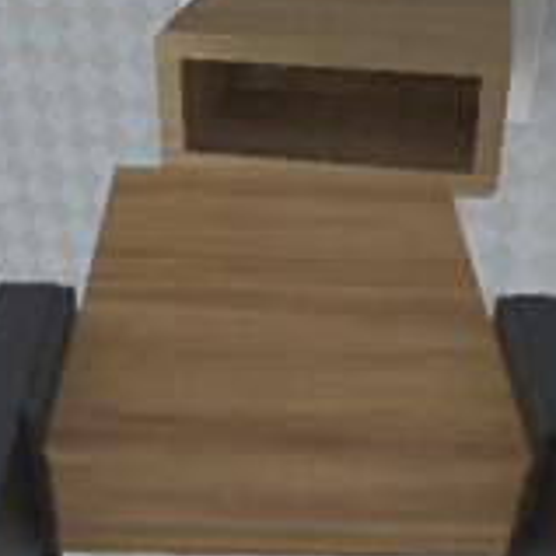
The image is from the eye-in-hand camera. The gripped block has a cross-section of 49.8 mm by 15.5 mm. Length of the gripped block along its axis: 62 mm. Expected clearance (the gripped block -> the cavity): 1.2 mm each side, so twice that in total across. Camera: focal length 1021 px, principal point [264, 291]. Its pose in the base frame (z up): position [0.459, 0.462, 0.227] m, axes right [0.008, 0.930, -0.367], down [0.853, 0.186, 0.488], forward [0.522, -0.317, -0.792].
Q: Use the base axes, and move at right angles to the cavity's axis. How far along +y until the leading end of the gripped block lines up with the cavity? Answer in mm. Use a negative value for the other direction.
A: 3
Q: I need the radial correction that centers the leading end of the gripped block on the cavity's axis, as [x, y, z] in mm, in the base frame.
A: [-5.3, 3.0, -0.5]
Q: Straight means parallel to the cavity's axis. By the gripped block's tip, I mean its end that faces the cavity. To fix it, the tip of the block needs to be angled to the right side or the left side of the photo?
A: It needs to be angled to the right side.
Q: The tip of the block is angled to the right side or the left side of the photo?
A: It is angled to the left side.
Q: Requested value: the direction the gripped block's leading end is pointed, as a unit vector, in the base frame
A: [-0.06, -0.37, -0.93]
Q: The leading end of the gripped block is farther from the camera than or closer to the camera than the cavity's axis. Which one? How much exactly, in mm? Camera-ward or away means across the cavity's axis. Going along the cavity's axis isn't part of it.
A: Farther, 6 mm
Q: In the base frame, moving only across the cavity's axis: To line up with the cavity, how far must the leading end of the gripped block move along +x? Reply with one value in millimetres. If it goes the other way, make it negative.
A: -5
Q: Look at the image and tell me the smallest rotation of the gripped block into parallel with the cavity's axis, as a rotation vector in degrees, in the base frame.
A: [12, -4, 1]
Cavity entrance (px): [325, 116]
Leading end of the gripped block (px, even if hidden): [278, 211]
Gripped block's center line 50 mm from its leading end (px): [284, 432]
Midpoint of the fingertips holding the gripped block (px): [282, 363]
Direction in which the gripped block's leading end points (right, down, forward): [0.00, -0.57, 0.82]
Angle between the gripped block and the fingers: 0.0°
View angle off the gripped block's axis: 30.6°
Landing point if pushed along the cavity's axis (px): [308, 143]
